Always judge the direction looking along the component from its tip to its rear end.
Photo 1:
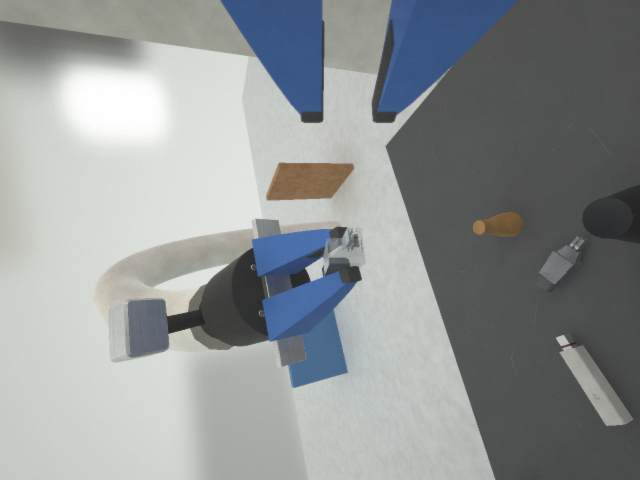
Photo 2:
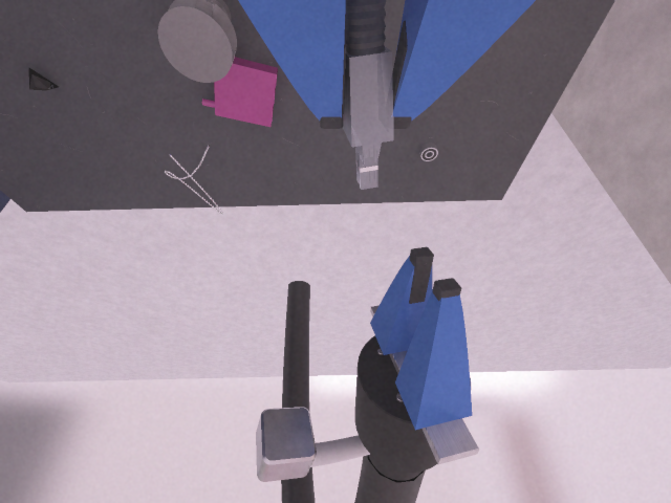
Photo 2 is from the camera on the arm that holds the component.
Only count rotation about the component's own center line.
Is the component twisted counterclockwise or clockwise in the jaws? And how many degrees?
clockwise, 10°
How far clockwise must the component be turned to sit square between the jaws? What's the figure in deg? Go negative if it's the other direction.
-10
